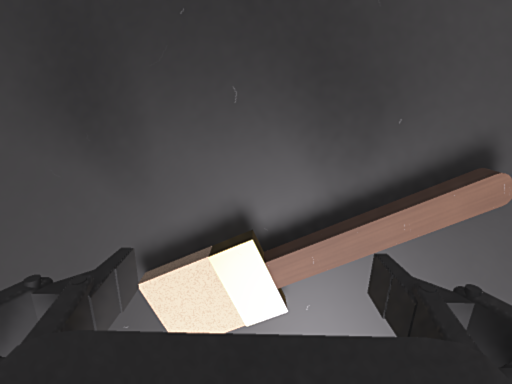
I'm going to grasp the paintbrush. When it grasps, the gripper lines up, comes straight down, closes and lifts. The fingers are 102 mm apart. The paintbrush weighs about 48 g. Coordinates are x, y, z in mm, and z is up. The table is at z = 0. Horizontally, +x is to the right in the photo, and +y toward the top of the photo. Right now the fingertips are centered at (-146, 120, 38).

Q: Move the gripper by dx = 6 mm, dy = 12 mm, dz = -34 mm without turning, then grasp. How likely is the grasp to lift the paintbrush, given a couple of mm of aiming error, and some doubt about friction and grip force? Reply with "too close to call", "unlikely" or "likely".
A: unlikely
